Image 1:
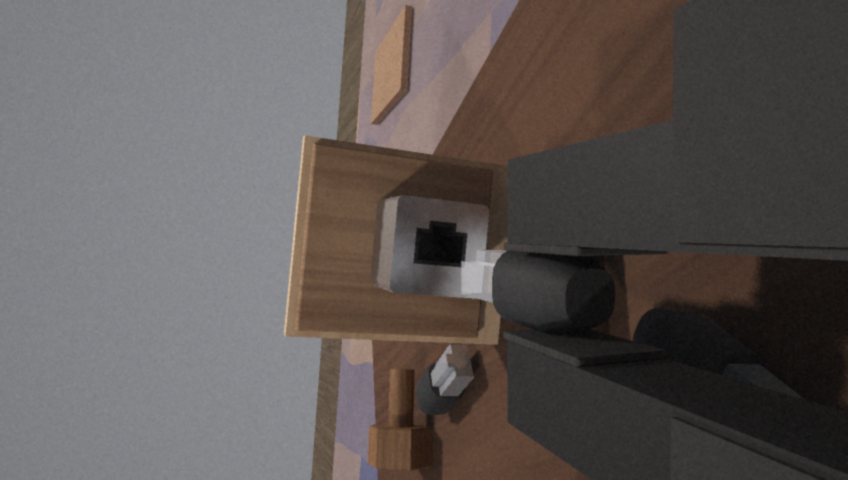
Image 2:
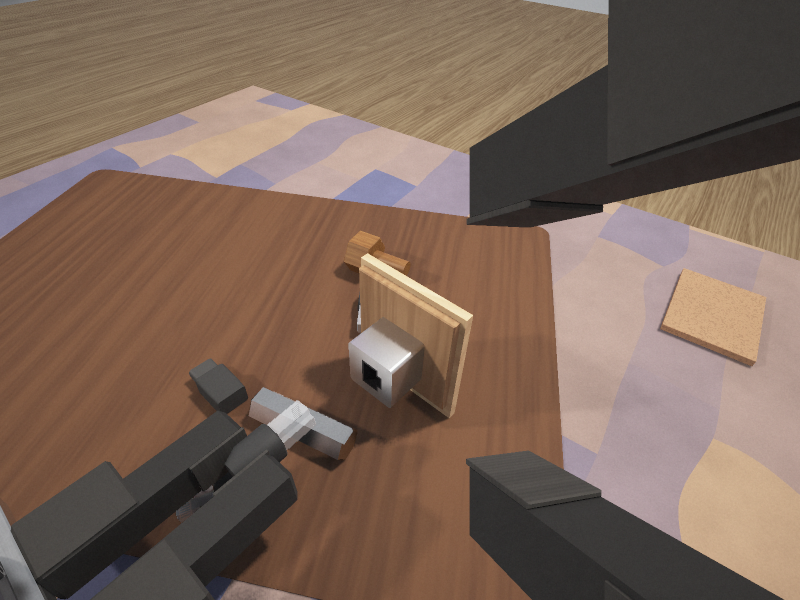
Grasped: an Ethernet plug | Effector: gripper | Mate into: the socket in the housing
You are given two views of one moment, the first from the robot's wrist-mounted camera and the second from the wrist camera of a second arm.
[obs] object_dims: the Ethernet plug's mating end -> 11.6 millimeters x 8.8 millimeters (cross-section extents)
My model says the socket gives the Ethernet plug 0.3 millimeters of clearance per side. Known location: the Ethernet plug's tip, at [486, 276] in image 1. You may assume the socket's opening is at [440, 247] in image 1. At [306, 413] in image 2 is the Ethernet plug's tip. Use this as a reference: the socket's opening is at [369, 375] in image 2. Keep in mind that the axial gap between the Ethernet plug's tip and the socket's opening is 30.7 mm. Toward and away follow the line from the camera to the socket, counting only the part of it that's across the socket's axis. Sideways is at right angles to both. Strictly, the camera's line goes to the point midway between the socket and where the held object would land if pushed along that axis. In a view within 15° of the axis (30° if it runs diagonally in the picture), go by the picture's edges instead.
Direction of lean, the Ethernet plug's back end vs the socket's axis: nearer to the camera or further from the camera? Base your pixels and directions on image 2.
further
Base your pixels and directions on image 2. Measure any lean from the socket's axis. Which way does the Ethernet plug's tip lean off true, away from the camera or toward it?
Toward
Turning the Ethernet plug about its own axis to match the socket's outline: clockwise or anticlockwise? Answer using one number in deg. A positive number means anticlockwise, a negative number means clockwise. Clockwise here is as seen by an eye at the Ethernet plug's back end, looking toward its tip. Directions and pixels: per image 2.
-6
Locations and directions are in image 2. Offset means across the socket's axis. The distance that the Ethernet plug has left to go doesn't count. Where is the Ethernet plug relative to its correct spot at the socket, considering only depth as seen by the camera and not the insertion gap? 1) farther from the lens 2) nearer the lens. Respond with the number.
1
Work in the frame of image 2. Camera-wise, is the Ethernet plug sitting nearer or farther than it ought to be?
farther
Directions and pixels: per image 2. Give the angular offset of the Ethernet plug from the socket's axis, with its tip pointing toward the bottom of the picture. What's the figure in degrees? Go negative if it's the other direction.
-1
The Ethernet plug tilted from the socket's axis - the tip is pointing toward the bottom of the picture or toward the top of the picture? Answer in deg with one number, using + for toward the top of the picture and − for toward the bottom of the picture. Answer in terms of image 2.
1
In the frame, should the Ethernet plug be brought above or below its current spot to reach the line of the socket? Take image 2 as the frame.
Below
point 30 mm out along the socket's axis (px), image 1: [491, 252]
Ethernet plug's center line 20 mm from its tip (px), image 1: [540, 287]
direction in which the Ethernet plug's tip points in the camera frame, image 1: [-0.37, -0.04, 0.93]
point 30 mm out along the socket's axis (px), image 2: [316, 420]
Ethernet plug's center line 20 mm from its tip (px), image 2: [264, 448]
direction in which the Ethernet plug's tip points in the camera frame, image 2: [0.67, -0.53, 0.53]
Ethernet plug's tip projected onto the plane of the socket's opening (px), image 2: [361, 367]
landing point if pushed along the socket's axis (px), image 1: [435, 267]
